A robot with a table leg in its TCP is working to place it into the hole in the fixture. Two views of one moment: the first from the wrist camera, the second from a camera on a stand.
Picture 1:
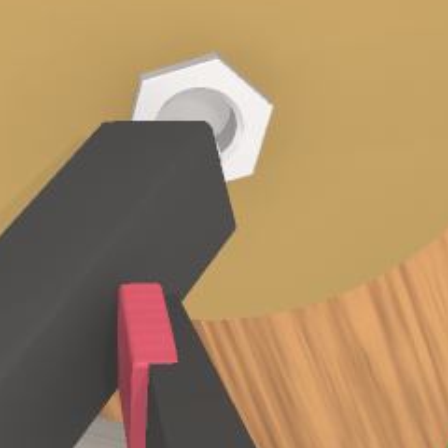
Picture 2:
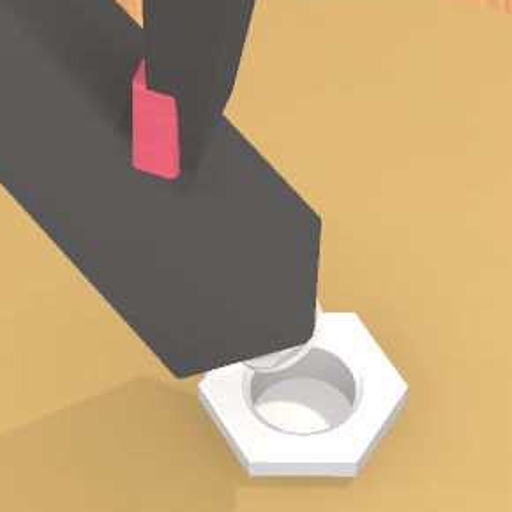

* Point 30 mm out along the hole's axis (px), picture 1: [217, 192]
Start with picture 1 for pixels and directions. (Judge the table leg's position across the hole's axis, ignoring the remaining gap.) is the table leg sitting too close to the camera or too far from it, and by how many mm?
too close to the camera, 1 mm
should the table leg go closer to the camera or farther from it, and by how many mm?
farther from the camera, 1 mm
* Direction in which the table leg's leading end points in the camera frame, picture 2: [0.51, 0.57, 0.64]
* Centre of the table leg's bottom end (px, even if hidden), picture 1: [187, 150]
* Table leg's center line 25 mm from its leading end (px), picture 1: [136, 213]
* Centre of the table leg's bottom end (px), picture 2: [281, 333]
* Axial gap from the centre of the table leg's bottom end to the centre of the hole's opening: 12 mm
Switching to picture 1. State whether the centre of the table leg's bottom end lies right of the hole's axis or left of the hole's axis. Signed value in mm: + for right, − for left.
-4
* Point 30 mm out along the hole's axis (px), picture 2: [304, 273]
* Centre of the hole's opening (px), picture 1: [198, 129]
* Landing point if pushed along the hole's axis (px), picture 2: [281, 376]
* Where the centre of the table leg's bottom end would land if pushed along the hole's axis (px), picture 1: [181, 127]
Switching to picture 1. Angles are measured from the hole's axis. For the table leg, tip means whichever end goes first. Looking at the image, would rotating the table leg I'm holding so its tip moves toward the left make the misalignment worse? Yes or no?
No
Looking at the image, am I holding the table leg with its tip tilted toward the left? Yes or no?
No
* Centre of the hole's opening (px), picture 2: [303, 384]
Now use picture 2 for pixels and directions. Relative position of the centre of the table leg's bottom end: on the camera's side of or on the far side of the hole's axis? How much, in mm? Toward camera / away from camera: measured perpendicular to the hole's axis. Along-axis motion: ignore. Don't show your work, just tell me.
2 mm to the far side
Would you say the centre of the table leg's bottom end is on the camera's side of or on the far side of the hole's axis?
Far side
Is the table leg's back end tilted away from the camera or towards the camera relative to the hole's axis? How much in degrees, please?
3° away
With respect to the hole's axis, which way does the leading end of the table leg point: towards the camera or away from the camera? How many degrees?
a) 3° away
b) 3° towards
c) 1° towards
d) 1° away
b
